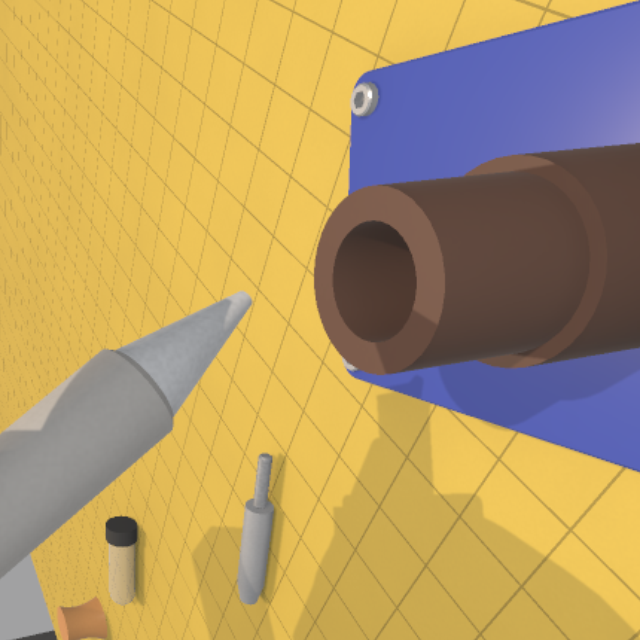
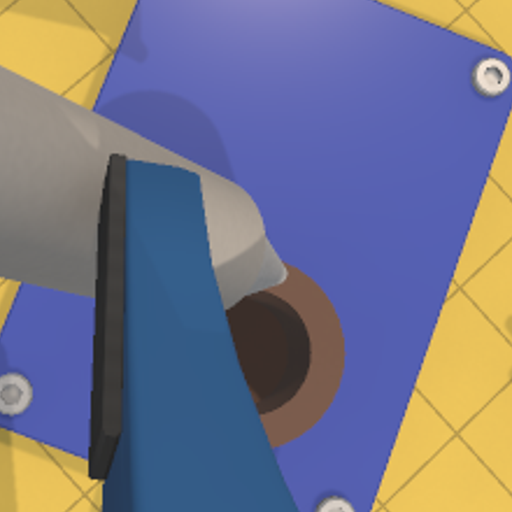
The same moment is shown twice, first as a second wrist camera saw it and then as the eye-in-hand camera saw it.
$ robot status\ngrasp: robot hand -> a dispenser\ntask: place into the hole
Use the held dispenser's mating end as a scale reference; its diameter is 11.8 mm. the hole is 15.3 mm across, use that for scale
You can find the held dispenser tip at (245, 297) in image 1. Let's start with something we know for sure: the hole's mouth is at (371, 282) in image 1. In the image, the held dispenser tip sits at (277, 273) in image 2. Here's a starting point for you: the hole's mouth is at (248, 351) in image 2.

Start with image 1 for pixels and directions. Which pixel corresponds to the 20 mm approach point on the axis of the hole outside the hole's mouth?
(228, 301)

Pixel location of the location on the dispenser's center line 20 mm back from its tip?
(136, 390)

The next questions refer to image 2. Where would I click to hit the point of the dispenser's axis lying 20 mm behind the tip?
(198, 246)

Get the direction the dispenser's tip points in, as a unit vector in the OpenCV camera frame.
[0.41, 0.18, 0.89]

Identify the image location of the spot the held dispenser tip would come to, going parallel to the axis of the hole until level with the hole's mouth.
(262, 280)

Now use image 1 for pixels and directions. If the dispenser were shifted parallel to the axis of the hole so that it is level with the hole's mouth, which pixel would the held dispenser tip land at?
(327, 286)

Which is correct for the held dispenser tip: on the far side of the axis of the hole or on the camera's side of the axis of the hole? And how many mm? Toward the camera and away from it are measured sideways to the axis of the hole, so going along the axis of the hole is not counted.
8.8 mm to the far side

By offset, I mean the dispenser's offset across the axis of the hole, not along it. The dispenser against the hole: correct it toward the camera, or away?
toward the camera

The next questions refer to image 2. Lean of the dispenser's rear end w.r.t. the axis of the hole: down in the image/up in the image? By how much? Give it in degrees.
4 degrees up
